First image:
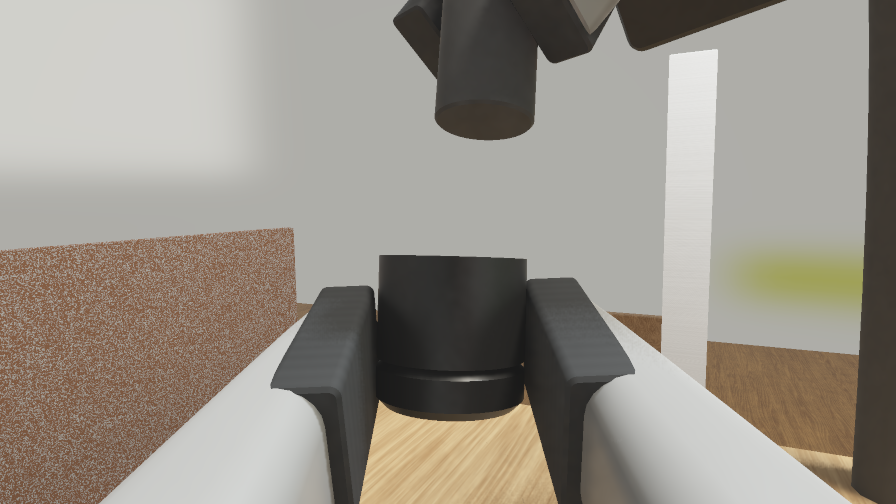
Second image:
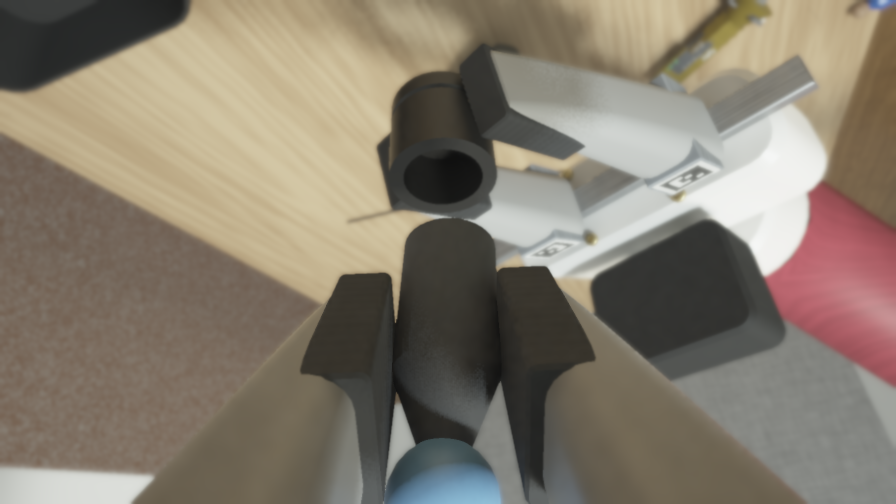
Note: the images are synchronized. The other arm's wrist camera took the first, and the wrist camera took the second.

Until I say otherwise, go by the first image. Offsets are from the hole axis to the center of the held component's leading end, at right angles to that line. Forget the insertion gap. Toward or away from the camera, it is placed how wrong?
Too far away from the camera

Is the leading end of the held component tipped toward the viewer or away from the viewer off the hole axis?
Toward

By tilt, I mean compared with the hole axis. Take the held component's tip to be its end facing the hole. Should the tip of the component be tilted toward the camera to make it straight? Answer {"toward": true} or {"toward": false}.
{"toward": false}

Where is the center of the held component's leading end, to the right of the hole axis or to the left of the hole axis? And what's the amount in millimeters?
Right, 4.7 mm

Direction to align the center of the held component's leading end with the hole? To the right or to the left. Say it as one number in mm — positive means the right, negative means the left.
-4.7

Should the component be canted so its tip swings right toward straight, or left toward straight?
Right

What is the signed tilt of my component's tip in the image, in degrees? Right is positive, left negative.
-2°

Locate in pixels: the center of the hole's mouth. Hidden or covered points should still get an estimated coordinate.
[453, 257]

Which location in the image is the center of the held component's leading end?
[483, 123]

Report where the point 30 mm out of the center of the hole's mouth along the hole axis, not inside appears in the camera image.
[457, 79]

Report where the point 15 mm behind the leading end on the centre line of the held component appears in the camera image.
[488, 43]

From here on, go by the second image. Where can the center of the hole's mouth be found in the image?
[443, 178]

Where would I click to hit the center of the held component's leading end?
[449, 248]

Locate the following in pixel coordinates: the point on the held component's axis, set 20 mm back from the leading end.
[447, 338]

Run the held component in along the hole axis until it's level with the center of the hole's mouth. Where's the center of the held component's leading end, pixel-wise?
[445, 159]

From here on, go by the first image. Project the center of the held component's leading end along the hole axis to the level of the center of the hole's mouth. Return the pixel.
[480, 258]

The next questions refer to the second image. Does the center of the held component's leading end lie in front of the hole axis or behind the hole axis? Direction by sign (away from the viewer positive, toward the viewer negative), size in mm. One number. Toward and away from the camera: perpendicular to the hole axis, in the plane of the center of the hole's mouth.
-5.8

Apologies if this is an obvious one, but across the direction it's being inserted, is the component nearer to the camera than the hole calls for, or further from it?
nearer
